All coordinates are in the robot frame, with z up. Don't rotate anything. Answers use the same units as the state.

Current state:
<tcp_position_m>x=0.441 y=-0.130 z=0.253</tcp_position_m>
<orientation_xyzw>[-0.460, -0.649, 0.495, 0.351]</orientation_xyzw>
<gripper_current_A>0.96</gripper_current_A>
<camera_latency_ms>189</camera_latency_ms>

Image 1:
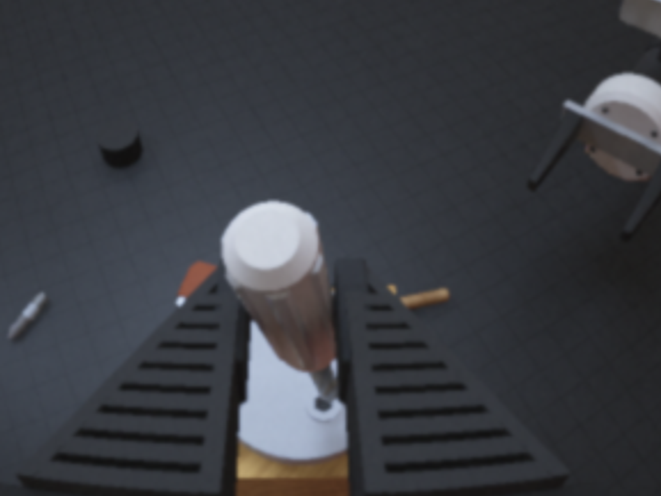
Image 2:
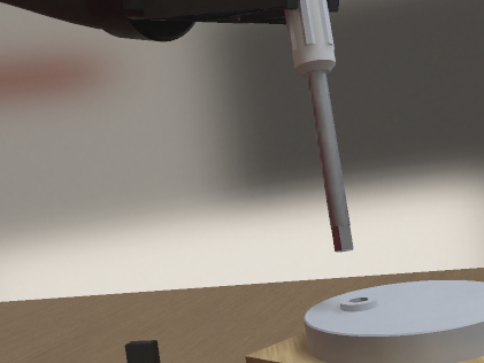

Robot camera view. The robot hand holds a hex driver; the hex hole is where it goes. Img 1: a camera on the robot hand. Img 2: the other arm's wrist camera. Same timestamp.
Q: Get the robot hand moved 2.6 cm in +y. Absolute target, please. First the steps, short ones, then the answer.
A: Now at x=0.441 y=-0.130 z=0.253
Move by x=0.000 y=0.026 z=0.000
x: 0.441 + 0.000 = 0.441
y: -0.130 + 0.026 = -0.104
z: 0.253 + 0.000 = 0.253
Final answer: x=0.441 y=-0.104 z=0.253
